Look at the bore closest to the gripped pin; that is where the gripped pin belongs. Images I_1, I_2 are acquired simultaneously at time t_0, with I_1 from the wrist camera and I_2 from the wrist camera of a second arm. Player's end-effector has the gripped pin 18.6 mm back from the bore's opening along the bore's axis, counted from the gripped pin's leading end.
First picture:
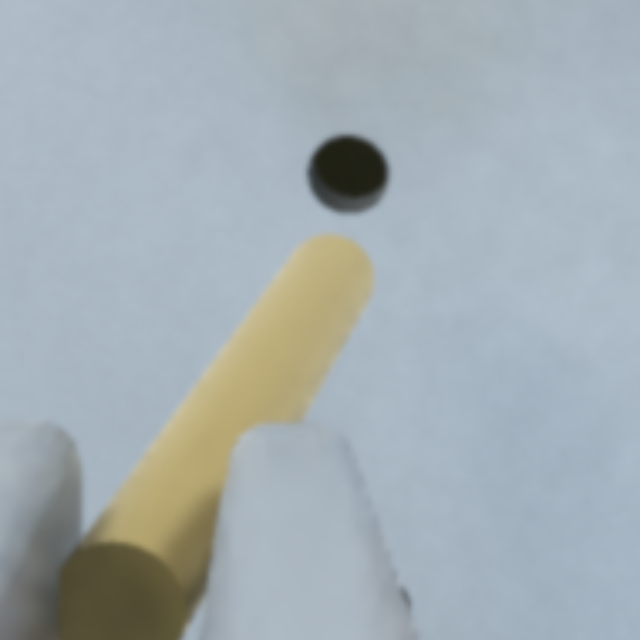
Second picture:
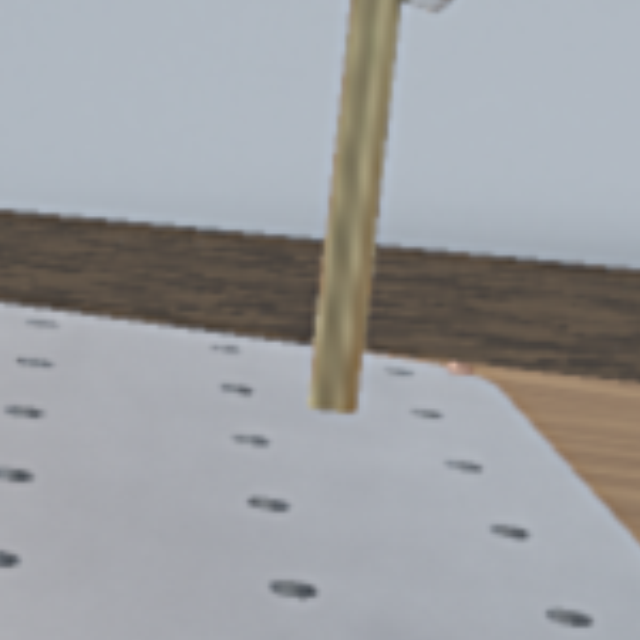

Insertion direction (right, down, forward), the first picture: [0.10, -0.21, 0.97]
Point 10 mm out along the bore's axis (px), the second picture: [309, 492]
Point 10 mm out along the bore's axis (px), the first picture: [331, 223]
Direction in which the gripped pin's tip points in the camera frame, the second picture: [-0.12, 0.98, 0.14]
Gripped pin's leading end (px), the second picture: [332, 408]
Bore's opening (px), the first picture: [348, 174]
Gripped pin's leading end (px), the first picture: [330, 278]
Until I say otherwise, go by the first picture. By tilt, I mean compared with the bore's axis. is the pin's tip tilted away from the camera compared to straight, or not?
yes
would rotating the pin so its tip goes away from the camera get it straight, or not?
no
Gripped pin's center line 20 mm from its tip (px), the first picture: [263, 382]
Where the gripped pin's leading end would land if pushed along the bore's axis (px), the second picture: [302, 591]
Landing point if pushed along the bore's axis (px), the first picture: [361, 180]
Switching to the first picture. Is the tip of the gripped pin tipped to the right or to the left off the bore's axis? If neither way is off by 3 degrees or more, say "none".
Right
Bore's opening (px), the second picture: [293, 589]
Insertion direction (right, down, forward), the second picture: [-0.18, 0.96, 0.21]
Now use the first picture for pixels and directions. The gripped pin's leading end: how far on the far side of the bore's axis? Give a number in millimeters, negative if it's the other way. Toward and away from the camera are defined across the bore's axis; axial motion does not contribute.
0.1
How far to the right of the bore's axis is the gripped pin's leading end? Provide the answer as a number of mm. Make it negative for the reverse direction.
0.9
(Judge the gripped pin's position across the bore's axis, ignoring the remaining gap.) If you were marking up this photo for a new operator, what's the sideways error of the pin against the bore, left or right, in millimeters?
Right, 0.9 mm
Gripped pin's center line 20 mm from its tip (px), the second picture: [354, 199]
